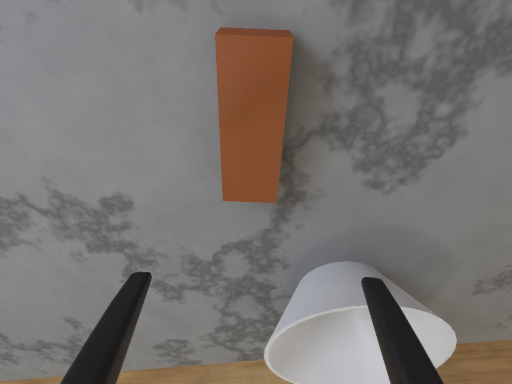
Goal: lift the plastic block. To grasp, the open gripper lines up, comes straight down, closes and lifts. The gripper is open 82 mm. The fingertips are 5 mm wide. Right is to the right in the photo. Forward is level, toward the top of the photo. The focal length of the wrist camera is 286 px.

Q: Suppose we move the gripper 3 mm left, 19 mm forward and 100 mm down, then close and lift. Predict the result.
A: It's held firmly, and lifts cleanly.

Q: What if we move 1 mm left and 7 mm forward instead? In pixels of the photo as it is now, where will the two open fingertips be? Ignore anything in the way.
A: (145, 263) and (364, 268)

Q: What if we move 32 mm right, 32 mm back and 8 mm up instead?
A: (234, 336) and (424, 341)
